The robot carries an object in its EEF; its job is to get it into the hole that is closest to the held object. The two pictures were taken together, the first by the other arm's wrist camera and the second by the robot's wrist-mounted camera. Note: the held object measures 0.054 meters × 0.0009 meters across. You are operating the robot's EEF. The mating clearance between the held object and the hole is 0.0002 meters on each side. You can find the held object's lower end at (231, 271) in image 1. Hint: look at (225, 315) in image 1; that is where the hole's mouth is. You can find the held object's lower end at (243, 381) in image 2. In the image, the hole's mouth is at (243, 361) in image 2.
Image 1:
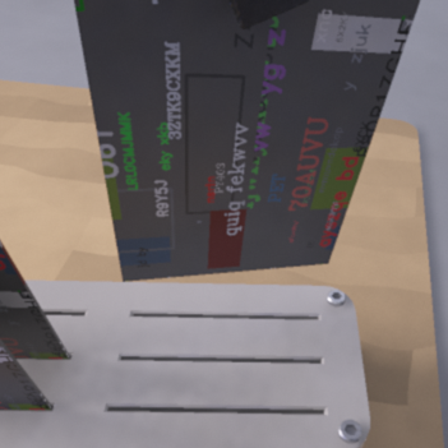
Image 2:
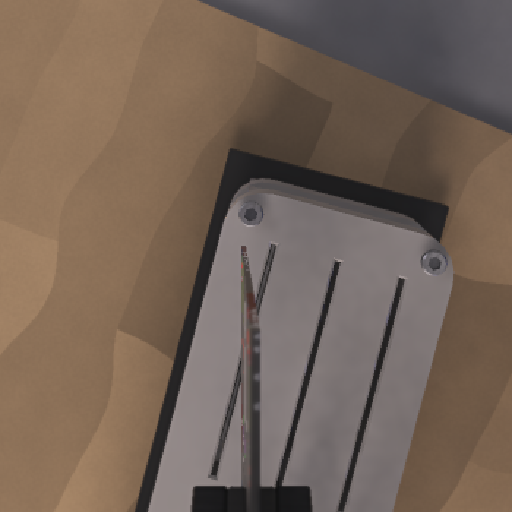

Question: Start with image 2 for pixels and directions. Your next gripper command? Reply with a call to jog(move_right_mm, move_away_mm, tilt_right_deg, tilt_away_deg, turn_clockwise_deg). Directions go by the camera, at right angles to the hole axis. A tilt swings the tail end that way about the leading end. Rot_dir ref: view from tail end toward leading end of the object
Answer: jog(-0.4, 2.6, -2, 7, 15)
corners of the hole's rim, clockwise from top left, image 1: (135, 311), (315, 315), (315, 318), (134, 315)
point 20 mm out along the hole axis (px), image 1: (220, 267)
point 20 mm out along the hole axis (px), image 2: (239, 397)
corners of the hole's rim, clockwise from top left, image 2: (270, 248), (275, 249), (217, 473), (211, 471)
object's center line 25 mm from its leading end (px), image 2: (245, 422)
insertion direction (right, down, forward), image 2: [0.03, 0.00, 1.00]
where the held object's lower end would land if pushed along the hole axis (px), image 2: (246, 349)
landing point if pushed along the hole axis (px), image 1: (234, 315)
